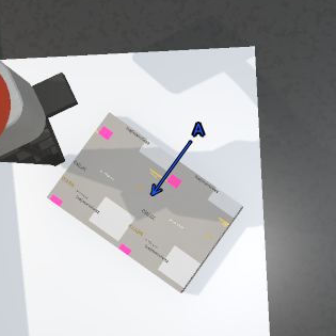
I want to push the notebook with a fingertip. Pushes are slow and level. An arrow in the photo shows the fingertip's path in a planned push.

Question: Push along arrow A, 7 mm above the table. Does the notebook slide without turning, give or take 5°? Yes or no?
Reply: Yes
